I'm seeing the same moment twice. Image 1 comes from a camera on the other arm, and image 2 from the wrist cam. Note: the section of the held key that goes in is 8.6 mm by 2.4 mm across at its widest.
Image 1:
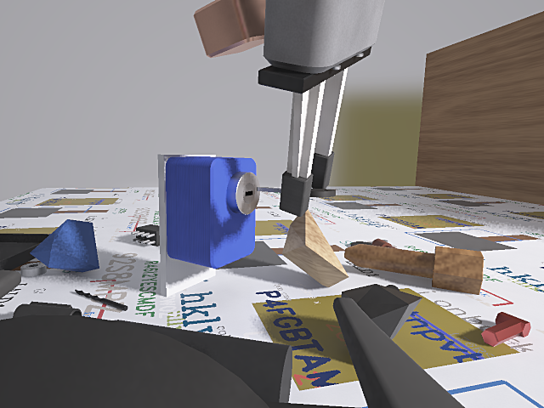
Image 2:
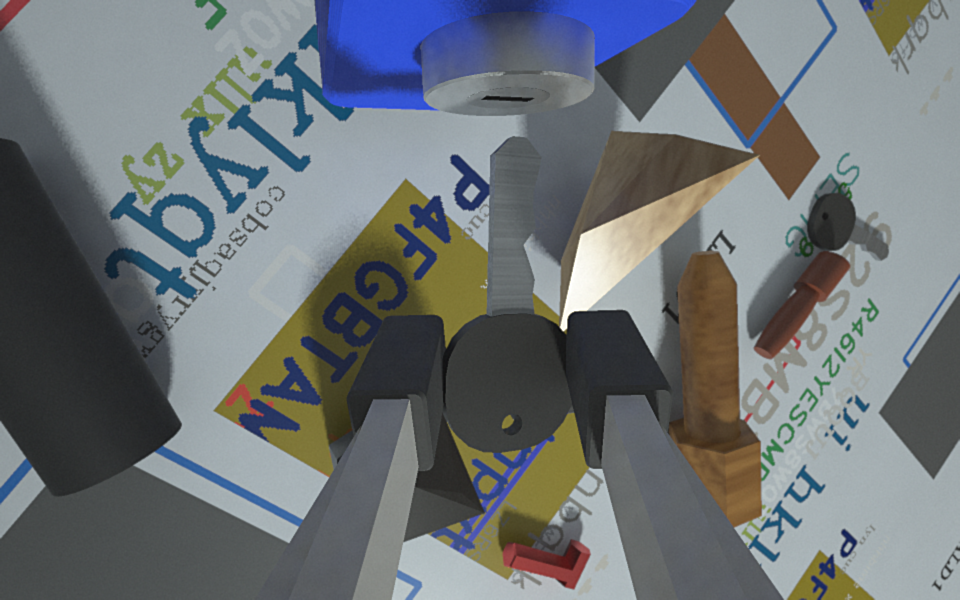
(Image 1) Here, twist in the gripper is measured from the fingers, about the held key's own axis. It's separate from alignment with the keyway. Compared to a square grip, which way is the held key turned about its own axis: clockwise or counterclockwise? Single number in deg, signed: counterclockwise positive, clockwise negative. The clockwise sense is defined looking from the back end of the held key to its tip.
-23
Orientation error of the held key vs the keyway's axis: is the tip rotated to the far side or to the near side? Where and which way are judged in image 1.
far side
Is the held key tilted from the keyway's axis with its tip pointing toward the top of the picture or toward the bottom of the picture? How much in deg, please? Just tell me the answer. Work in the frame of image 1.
down, 1°
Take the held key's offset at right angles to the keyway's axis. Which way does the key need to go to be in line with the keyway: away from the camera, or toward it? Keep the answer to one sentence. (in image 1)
It needs to go away from the camera.
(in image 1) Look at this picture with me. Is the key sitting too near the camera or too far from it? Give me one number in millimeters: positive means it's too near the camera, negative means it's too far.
+0.7 mm
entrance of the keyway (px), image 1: (249, 193)
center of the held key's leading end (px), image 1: (257, 188)
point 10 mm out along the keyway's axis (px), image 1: (261, 194)
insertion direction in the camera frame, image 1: [-0.85, -0.10, 0.51]
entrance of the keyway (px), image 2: (508, 98)
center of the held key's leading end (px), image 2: (516, 138)
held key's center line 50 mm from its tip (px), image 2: (508, 419)
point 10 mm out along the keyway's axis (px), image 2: (509, 157)
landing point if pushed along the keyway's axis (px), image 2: (515, 92)
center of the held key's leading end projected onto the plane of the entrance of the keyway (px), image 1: (248, 187)
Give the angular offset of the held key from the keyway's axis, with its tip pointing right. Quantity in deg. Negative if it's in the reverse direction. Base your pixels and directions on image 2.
3
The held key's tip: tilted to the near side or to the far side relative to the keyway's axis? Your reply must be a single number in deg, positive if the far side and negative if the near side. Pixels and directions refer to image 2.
3
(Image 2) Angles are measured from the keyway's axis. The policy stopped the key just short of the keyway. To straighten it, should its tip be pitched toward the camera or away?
Its tip should be pitched toward the camera.
